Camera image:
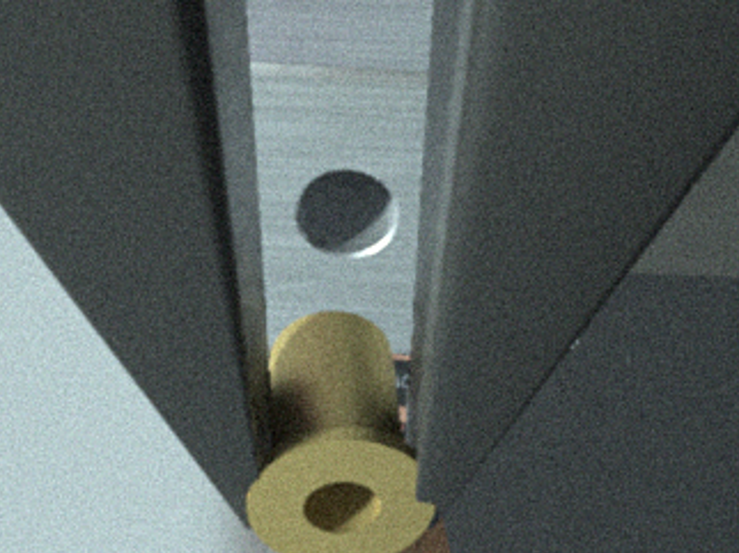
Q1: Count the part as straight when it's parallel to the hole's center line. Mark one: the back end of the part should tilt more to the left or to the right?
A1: left

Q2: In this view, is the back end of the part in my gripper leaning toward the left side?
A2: No

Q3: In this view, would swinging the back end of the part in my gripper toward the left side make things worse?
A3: No

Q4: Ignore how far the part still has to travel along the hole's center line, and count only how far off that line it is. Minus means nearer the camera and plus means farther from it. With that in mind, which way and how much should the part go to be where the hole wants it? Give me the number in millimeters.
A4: +10.9 mm

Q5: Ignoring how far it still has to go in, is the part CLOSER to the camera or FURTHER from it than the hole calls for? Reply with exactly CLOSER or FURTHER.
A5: CLOSER

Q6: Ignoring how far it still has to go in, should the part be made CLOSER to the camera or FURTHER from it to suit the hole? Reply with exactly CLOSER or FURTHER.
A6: FURTHER

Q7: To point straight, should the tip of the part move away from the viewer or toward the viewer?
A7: toward

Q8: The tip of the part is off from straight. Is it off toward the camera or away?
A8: away

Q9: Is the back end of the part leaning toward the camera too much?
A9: Yes

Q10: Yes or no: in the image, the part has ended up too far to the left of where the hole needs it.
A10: Yes

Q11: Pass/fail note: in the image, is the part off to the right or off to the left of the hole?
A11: Off to the left
